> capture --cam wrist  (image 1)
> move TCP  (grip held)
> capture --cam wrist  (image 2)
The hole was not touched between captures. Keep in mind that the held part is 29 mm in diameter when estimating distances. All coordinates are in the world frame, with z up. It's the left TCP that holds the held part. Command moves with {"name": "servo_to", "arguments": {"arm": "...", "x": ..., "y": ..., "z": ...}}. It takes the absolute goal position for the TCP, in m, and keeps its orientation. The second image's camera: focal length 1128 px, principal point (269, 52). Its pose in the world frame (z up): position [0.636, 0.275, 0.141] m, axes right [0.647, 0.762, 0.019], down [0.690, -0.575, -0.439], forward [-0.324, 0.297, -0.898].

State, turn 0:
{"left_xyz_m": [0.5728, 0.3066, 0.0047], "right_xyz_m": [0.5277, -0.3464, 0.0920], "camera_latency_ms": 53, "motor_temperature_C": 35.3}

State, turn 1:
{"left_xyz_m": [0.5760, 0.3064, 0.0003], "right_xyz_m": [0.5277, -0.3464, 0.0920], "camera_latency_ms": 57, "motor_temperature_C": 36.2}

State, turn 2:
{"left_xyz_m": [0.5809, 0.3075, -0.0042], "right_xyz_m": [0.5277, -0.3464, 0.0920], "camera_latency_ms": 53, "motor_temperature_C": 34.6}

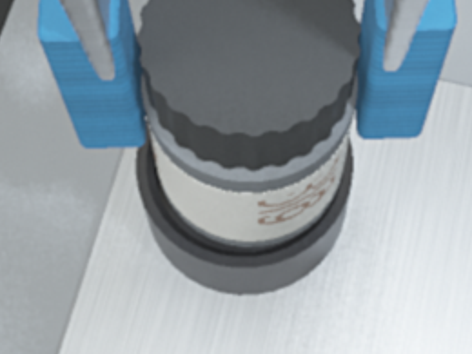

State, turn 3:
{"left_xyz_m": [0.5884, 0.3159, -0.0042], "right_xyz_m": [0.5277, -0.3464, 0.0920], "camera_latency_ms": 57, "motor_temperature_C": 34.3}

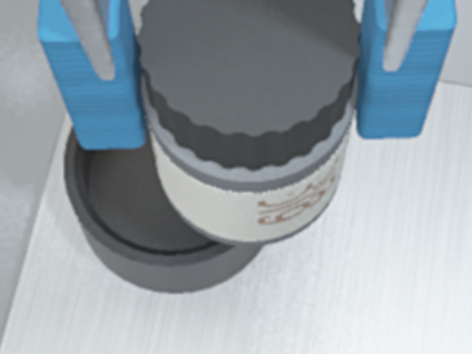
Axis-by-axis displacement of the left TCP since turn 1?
[0.0124, 0.0095, -0.0045]
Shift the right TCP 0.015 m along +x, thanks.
{"name": "servo_to", "arguments": {"arm": "right", "x": 0.5427, "y": -0.3464, "z": 0.0920}}
